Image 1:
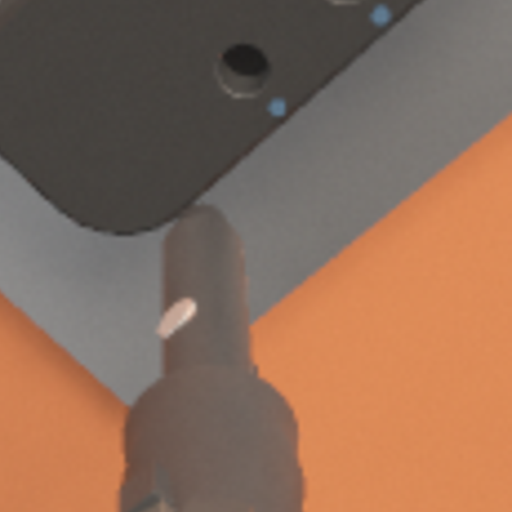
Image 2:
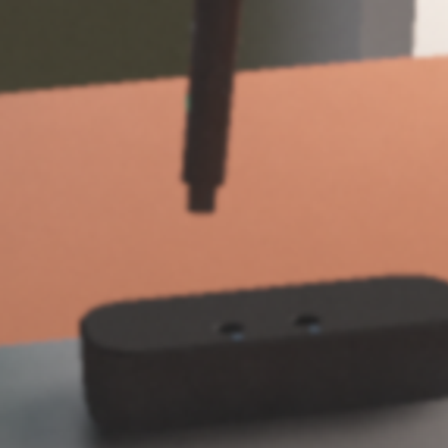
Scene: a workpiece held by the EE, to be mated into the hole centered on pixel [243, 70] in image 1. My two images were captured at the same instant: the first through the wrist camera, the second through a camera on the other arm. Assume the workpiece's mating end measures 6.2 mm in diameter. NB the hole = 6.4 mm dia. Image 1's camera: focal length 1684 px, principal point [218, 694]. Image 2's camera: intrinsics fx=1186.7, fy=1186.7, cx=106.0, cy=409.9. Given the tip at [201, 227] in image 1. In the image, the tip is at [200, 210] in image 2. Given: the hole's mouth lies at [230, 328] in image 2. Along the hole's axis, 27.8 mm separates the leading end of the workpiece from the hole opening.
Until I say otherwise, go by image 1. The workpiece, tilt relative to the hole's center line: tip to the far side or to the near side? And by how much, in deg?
far side, 1°
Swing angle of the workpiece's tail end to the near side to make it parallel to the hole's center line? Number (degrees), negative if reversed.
-1
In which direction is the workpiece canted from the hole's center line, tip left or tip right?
left
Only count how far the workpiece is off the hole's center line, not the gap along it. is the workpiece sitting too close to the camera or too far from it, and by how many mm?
too far from the camera, 7 mm
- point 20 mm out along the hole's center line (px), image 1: [231, 139]
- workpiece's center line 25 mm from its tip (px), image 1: [206, 339]
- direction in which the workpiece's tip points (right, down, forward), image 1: [-0.03, -0.67, 0.74]
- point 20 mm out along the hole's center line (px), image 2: [230, 239]
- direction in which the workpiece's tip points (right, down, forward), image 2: [-0.04, 0.87, 0.48]
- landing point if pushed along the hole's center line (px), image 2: [202, 336]
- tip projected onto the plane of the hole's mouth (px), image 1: [221, 125]
